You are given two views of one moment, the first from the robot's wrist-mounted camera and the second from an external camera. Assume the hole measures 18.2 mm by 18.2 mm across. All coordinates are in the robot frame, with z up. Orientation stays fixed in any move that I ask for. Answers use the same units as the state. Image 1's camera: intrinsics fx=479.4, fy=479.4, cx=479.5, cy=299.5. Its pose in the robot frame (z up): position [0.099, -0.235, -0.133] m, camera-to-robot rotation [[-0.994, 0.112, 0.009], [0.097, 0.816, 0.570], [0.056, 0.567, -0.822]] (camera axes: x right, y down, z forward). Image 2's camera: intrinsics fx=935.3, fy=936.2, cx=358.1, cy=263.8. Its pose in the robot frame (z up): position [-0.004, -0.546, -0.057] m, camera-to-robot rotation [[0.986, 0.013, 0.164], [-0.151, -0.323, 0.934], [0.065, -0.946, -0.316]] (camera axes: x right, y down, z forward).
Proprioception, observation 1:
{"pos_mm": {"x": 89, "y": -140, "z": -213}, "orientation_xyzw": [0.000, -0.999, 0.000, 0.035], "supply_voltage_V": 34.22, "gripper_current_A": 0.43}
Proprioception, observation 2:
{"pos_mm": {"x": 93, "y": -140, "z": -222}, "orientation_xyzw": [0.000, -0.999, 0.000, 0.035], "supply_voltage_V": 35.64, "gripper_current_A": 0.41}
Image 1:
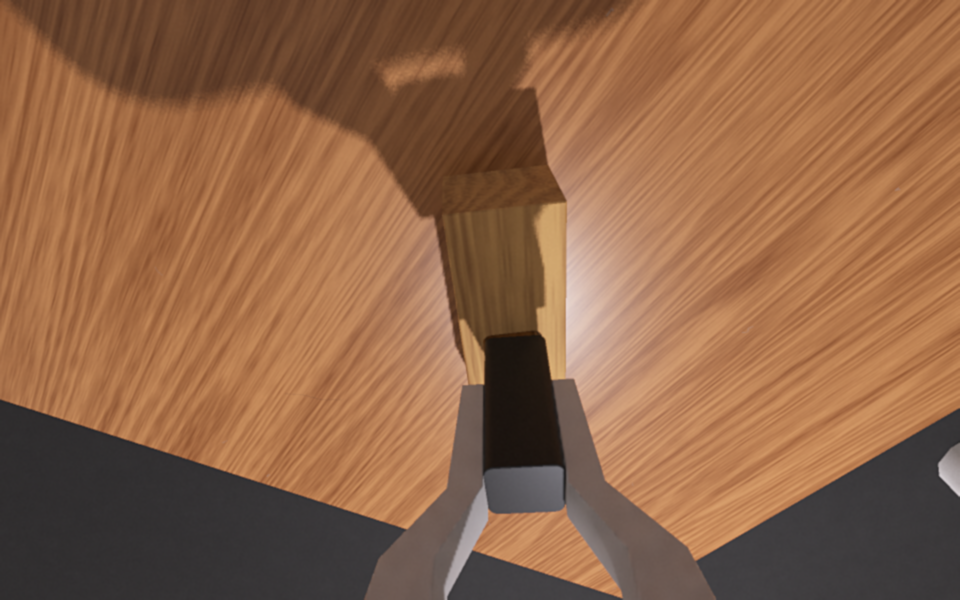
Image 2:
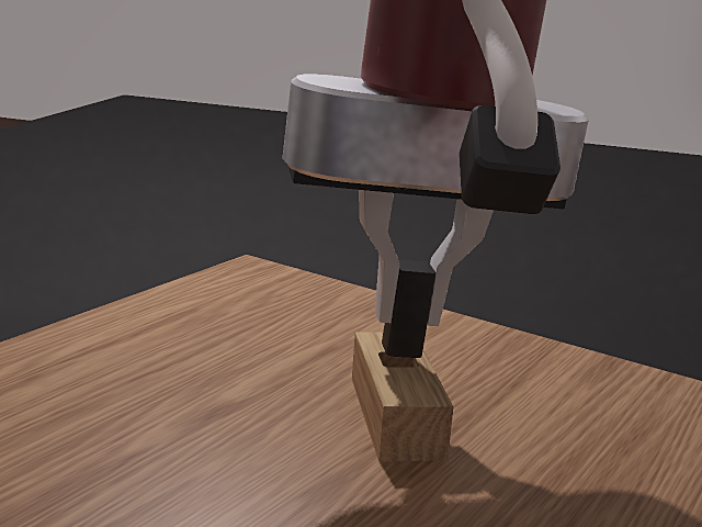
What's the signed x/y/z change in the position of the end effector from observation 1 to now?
{"x": 4, "y": 0, "z": -9}
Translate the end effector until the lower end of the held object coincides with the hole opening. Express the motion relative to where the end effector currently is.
{"x": 0, "y": 5, "z": -7}
